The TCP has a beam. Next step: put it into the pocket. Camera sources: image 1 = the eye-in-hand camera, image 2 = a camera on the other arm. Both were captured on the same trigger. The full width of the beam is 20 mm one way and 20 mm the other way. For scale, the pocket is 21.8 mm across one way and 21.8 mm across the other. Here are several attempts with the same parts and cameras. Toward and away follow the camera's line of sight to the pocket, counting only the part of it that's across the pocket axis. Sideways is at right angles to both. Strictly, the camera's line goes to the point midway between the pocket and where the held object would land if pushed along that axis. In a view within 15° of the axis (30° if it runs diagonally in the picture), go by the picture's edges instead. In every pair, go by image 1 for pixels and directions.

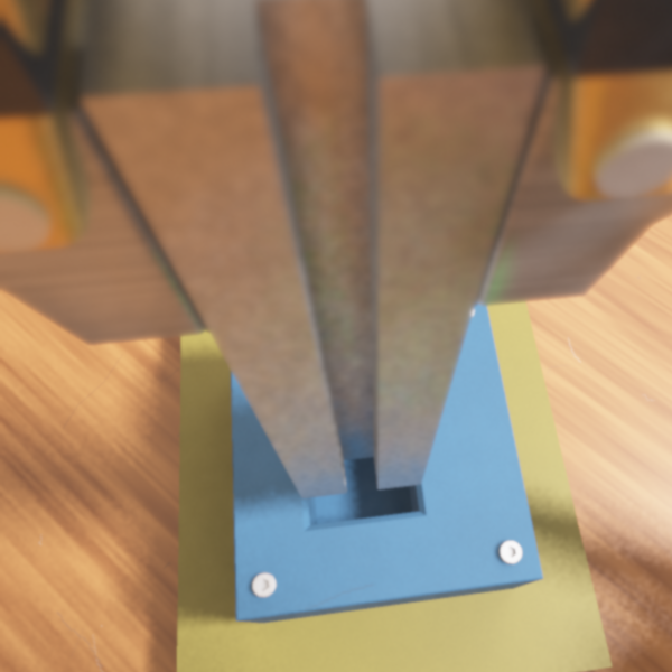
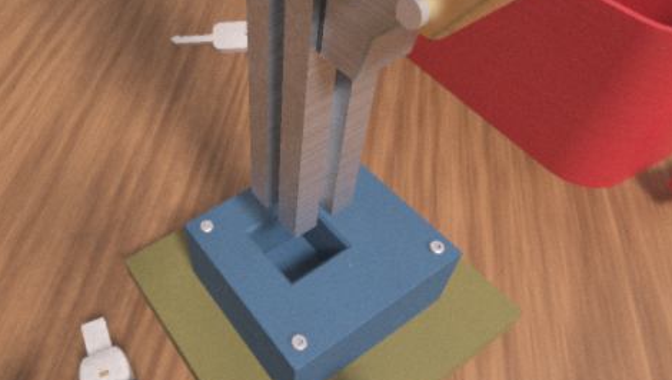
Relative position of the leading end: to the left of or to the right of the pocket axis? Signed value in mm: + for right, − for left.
0.0

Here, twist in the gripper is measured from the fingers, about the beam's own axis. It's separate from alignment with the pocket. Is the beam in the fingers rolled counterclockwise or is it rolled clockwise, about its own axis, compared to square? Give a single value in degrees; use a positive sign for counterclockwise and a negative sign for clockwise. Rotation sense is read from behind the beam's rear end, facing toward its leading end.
0

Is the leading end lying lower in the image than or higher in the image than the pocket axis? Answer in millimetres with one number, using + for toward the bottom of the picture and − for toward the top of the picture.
0.0

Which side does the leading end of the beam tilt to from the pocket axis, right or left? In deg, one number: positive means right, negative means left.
0

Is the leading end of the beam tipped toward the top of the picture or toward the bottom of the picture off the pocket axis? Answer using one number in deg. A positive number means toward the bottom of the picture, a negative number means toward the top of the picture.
0
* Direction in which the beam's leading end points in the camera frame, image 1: [-0.03, 0.41, 0.91]

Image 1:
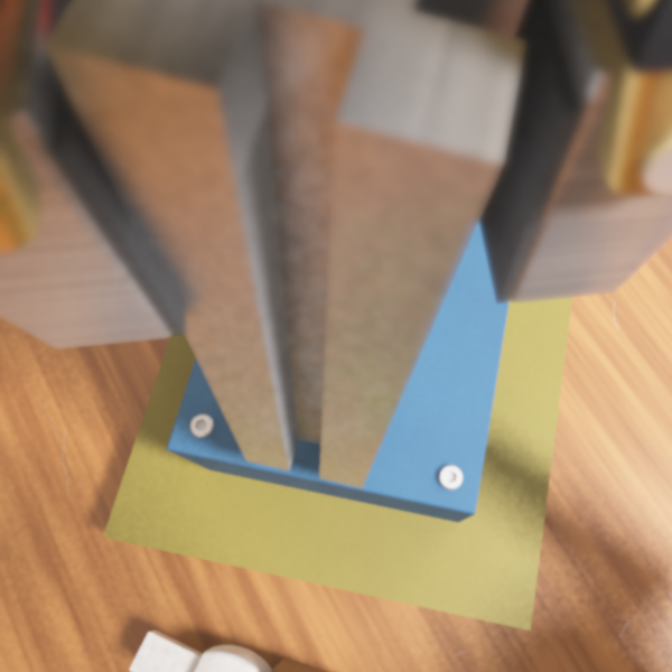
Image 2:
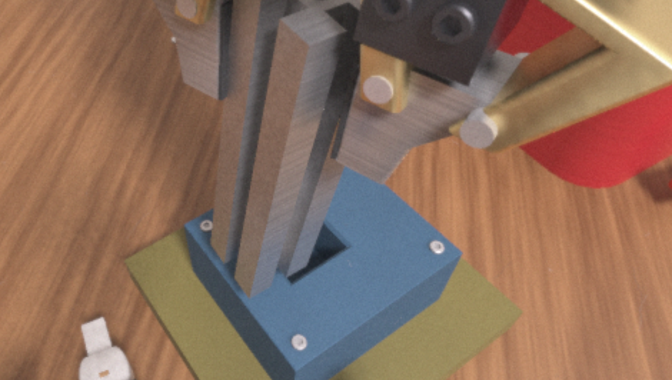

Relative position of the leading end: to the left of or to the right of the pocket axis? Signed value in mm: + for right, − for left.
-7.1

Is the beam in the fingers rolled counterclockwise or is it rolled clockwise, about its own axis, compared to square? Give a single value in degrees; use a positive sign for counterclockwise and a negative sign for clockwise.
-19

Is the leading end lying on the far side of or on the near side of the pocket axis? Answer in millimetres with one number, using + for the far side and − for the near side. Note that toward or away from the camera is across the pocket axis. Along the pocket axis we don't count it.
-15.3

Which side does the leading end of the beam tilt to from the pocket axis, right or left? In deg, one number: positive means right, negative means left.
-7

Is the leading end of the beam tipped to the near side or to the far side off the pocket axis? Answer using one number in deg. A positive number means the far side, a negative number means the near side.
-1
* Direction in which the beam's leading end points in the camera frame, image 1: [-0.12, 0.37, 0.92]

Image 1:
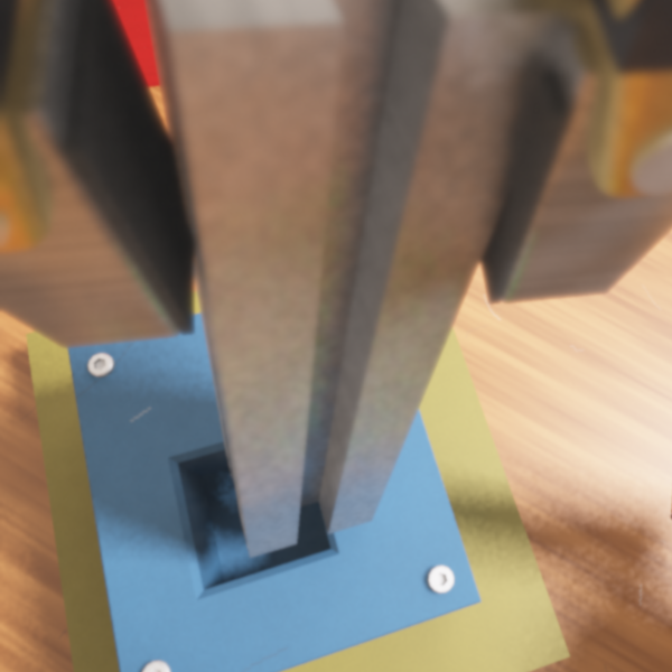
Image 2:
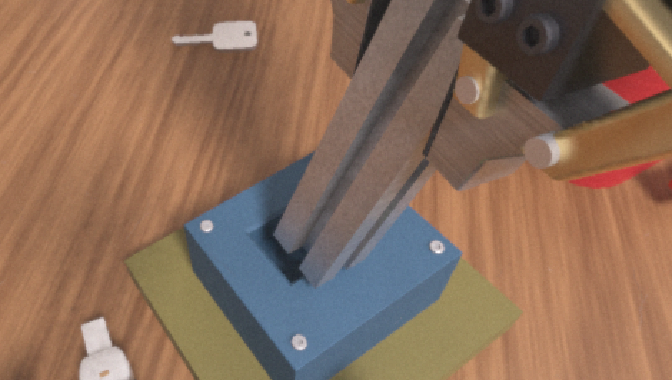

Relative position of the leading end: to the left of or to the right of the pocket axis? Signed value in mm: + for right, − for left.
7.8

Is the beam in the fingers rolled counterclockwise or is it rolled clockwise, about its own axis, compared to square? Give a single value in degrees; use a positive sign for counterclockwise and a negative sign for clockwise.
12

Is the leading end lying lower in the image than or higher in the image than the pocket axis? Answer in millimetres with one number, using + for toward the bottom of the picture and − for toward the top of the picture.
-3.6

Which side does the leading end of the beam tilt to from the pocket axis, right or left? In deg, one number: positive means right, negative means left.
-6

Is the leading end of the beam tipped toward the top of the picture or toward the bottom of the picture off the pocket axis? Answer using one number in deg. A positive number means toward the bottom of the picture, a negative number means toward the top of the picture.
13
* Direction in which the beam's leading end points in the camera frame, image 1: [-0.16, 0.53, 0.84]

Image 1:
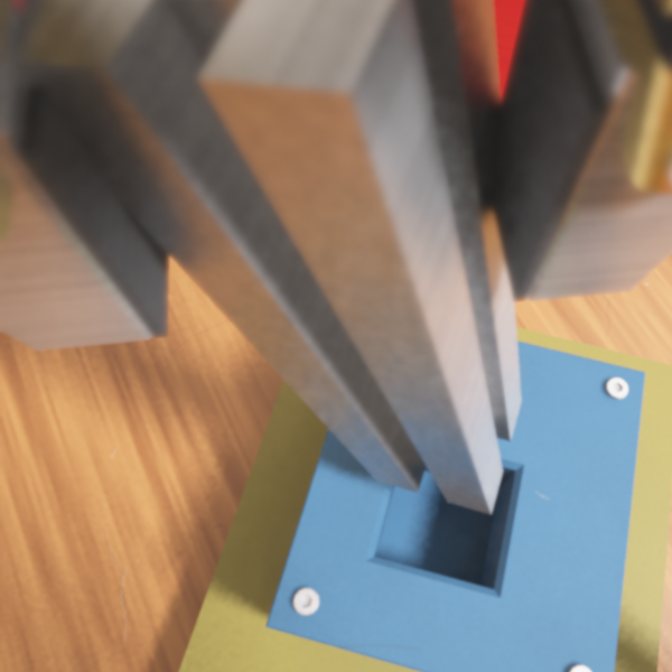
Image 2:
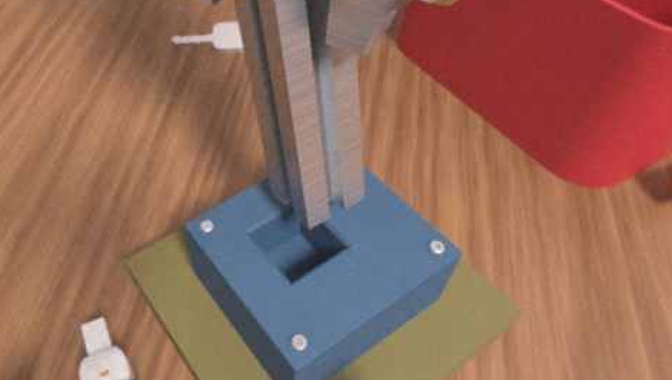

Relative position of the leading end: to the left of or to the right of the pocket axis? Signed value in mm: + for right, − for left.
-0.5

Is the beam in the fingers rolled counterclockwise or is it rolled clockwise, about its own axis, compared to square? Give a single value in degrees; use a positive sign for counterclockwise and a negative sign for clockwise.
-26

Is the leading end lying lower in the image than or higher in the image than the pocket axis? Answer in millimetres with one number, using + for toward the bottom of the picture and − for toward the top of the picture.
-9.8

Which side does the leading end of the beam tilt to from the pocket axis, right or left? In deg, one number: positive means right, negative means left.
13

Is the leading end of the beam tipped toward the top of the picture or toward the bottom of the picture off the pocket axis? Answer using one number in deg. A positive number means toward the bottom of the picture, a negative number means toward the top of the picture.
2
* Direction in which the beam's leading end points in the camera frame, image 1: [0.19, 0.43, 0.88]

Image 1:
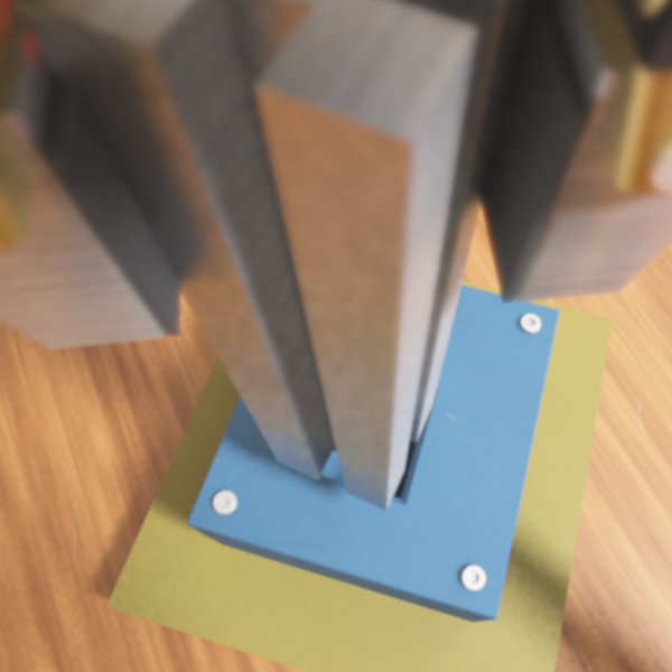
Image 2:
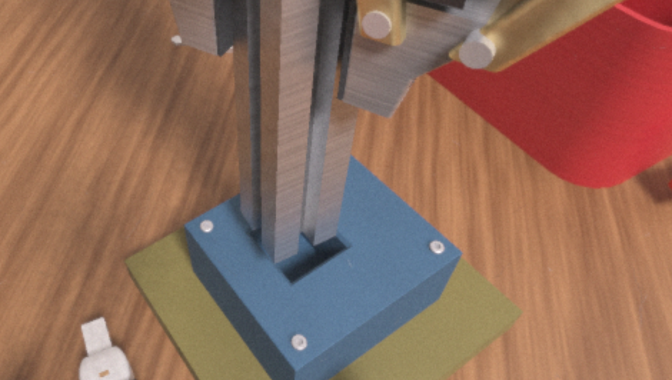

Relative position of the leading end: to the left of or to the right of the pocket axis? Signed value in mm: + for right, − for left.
-1.1

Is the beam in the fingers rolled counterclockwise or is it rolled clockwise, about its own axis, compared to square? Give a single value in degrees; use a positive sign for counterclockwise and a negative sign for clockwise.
-31

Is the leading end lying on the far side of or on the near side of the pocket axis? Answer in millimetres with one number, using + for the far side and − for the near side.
-4.9

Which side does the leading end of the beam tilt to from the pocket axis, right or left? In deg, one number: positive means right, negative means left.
0

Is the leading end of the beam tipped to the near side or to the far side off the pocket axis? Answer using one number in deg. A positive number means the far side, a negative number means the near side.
0
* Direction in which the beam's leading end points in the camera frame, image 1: [-0.03, 0.41, 0.91]
